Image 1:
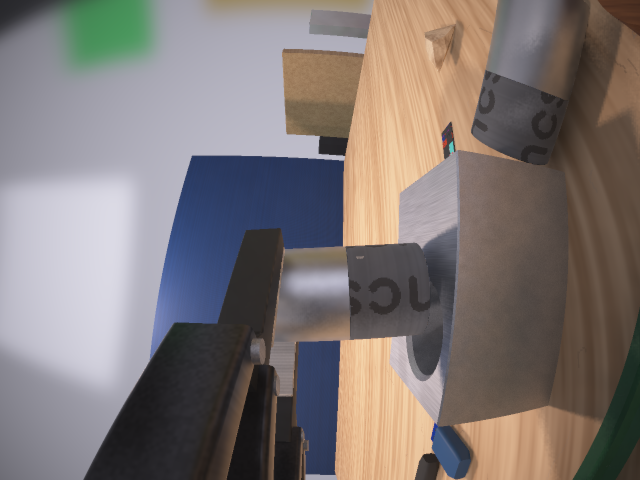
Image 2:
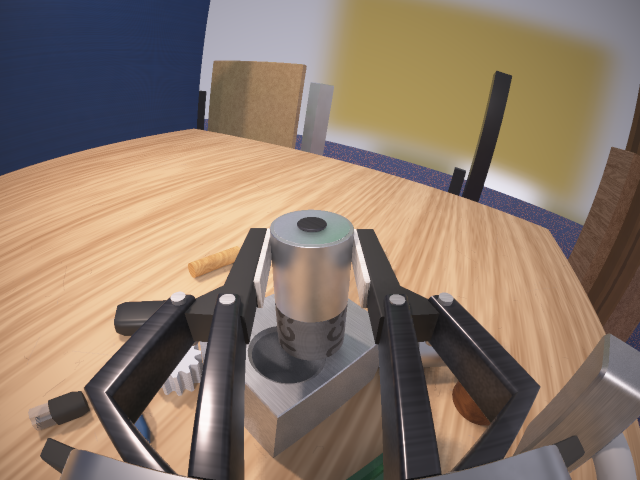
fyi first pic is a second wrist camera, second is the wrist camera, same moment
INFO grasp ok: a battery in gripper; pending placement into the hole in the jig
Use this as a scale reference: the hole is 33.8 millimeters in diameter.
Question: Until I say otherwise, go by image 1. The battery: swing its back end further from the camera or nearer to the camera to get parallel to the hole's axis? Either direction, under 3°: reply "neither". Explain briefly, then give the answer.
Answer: If it were straight, the battery would be seen about 70° from end-on
It's seen about 75° from end-on
Its back end leans 75 - 70 = 5° further from the camera, so its leading end points nearer to the camera
Final answer: Nearer

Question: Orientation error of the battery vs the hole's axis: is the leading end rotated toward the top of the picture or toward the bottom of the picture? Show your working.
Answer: Leading end at [417, 288]
30 mm back along its center line: [334, 293]
If it were straight, that would be at [334, 285]
The difference has a component of 7.7 px toward the bottom of the picture
At about 2.87 px/mm, that's 7.7 / 2.87 = 2.7 mm
Its back end leans asin(2.7 / 30) = 5° that way, so its leading end points toward the top of the picture
Final answer: Up
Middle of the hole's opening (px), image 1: [421, 330]
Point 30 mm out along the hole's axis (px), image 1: [340, 329]
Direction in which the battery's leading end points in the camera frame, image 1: [1.00, -0.05, -0.05]
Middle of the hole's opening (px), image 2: [287, 352]
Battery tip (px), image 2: [311, 335]
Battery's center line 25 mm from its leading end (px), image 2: [311, 297]
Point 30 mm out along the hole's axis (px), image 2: [293, 306]
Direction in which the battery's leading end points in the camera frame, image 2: [-0.02, 0.88, 0.48]
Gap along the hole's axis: 3.1 mm
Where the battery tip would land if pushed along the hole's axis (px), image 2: [310, 339]
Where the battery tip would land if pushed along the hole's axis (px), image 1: [425, 288]

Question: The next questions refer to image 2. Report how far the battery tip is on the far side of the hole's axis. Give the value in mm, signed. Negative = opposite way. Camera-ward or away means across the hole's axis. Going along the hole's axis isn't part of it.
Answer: 11.3

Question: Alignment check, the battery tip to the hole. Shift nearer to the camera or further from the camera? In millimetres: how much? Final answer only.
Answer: 11.3 mm nearer

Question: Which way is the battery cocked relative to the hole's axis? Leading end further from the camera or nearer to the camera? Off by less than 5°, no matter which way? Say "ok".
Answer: ok
